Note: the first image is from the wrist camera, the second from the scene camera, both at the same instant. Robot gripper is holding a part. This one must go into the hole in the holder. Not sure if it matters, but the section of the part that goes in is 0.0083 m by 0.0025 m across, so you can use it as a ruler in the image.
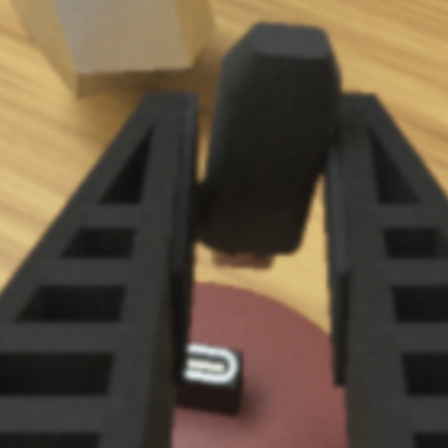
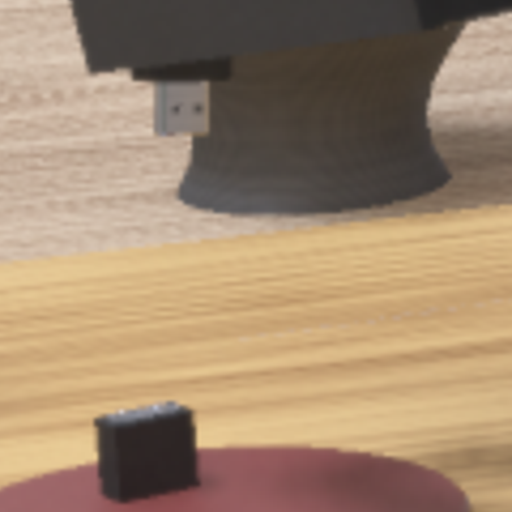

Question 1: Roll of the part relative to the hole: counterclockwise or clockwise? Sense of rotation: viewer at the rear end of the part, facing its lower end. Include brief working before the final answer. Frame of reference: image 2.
Across its lower end, its midline runs from [155, 135] to [206, 133]
Matched to the hole, that would run from [153, 135] to [209, 133]
So it's rolled about 9° counterclockwise
=> Counterclockwise
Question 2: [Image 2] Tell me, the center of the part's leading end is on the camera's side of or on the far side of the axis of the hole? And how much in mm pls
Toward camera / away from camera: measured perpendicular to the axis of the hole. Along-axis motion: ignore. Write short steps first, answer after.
Image 2: lower end at [181, 134], hole at [144, 412]
Image 1: lower end at [242, 261], hole at [201, 362]
Let g be the gap along the axis, d the offset away from image 2's camera, and s the offset to the right in image 2
s ≈ 7.6 mm
In image 2 it looks 35.2 mm out along the axis: 0.97 g + 0.25 d = 35.2
In image 1 it looks 6.5 mm across the axis (right is positive): 0.69 d + 0.72 s = 6.5
Solving: g = 35.9 mm, d = 1.5 mm
=> 1.5 mm to the far side
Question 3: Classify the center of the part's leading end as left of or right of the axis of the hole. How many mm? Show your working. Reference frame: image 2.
Lower end at [181, 134], hole at [144, 412]
Gap along the axis ≈ 36.0 mm
Pushed straight in, it lands at [202, 404]
Its miss has a component of 58.4 px right
Scale that way ≈ 7.7 px/mm
Offset = 58.4 / 7.7 = 7.6 mm
=> 7.6 mm right
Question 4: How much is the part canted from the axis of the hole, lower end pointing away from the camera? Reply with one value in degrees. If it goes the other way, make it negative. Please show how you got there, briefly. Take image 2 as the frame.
If it were straight, the part would be seen about 79° from end-on
It's seen about 86° from end-on
Its rear end leans 86 - 79 = 7° away from the camera, so its lower end points towards the camera
=> -7
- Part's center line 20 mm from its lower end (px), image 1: [262, 167]
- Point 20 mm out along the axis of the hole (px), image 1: [195, 298]
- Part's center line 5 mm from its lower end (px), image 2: [181, 95]
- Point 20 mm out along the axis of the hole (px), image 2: [132, 262]
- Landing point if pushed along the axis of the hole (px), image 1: [247, 384]
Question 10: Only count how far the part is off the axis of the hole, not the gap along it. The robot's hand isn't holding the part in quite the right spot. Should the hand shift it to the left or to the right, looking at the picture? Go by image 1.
It should shift it to the left.
